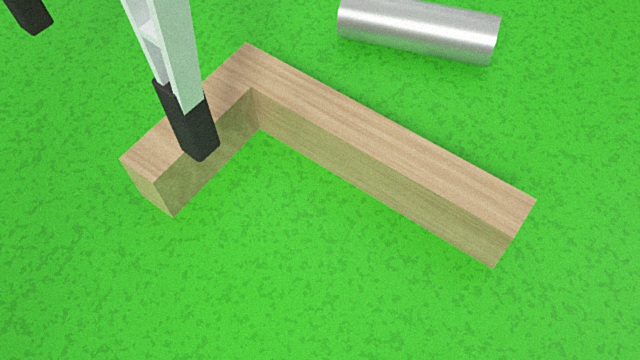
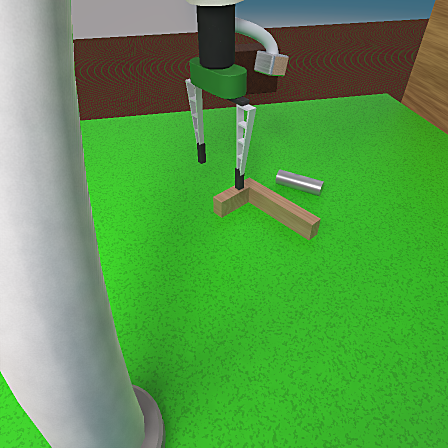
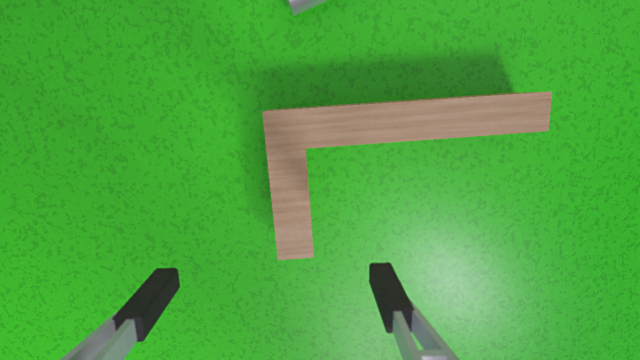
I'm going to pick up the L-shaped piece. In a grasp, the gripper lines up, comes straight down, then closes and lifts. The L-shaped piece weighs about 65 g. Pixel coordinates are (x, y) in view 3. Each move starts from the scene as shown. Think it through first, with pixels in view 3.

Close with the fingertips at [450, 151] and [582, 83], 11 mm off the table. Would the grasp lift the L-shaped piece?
Way in: clear.
The fingers overlap it by 19 mm from their tips.
They meet a corner or a slope.
That's too steep for friction to hold.
Answer: No.

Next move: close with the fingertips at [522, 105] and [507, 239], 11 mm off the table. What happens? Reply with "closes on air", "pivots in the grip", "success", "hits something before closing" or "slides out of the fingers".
Way in: a finger hits the L-shaped piece at [539, 92].
Answer: hits something before closing

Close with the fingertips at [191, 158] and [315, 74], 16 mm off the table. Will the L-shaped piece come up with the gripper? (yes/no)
Way in: clear.
The fingers overlap it by 14 mm from their tips.
They only catch its edge, so the first finger pushes it aside.
Answer: no

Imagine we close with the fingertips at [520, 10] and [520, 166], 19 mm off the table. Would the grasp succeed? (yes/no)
Way in: clear.
The fingers overlap it by 10 mm from their tips.
Width at the pads: 18 mm
Once gripped, the pads press on it head-on.
Weight: about 65 g
Center of mass: [367, 143], 79 mm horizontally from the middle of where it's gripped
The pads can hold that.
Answer: yes

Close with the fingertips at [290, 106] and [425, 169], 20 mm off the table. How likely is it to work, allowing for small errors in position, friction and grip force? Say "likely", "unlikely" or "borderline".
Way in: a finger hits the L-shaped piece at [283, 114].
Answer: unlikely

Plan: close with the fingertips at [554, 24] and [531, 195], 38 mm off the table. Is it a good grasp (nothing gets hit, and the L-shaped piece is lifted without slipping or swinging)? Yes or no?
Way in: clear.
Between the pads: nothing. They close 9 mm short of it.
Answer: No
